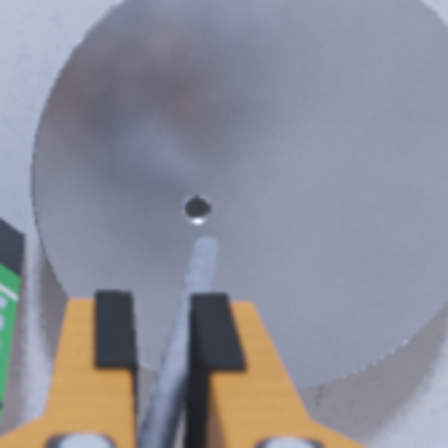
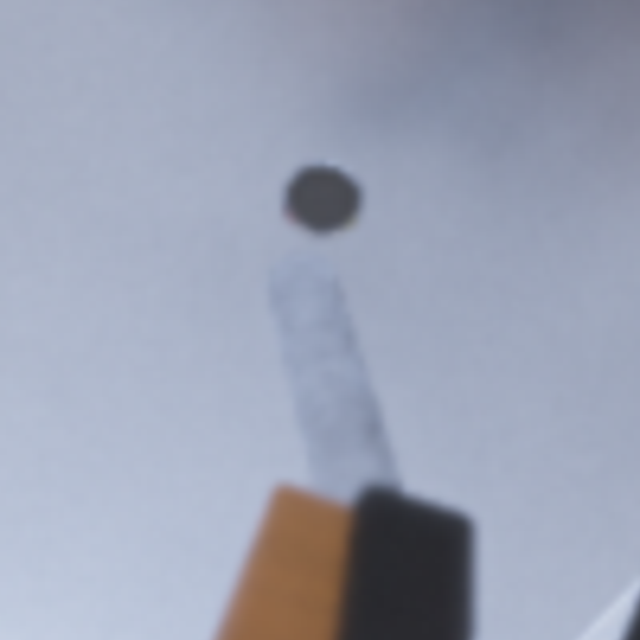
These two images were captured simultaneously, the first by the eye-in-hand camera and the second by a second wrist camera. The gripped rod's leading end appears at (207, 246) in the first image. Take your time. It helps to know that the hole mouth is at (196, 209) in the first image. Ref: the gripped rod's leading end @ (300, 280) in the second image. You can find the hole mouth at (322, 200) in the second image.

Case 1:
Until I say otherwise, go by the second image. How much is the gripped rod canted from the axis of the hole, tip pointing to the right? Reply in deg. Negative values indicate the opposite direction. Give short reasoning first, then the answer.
Tip at (300, 280)
20 mm back along its center line: (347, 448)
If it were straight, that would be at (260, 428)
The difference has a component of 89.4 px to the right
At about 19.39 px/mm, that's 89.4 / 19.39 = 4.6 mm
Its back end leans asin(4.6 / 20) = 13° that way, so its tip points to the left
So: -13
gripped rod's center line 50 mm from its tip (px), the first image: (167, 400)
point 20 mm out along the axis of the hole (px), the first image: (210, 250)
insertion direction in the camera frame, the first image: [0.00, -0.21, 0.98]
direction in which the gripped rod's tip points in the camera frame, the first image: [0.23, -0.22, 0.95]
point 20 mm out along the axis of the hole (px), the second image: (289, 319)
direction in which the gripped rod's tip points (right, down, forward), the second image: [-0.21, -0.27, 0.94]
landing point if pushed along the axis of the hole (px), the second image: (326, 187)
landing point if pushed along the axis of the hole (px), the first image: (196, 213)
